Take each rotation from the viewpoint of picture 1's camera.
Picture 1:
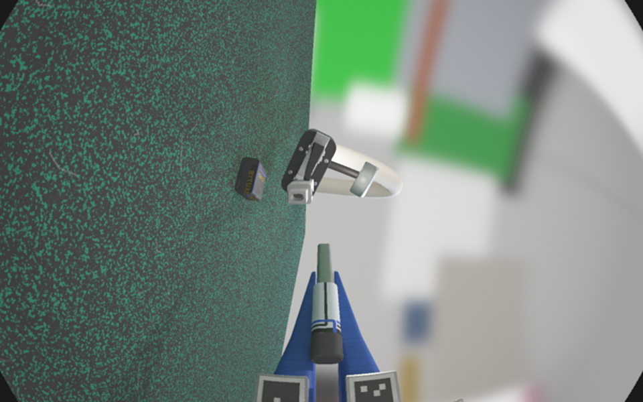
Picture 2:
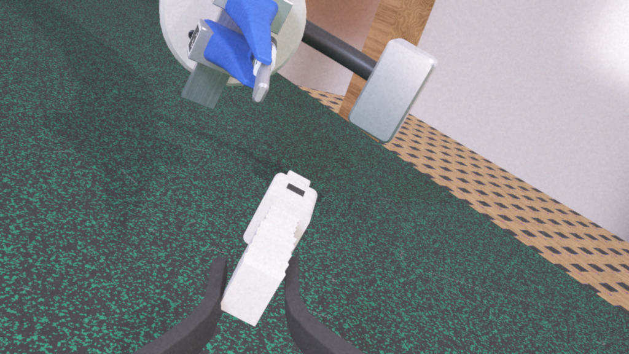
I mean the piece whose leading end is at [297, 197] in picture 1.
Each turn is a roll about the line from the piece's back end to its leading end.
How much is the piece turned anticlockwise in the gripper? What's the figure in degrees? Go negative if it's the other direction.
27
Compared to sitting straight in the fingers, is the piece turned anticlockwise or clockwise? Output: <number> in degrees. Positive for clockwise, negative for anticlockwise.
-27
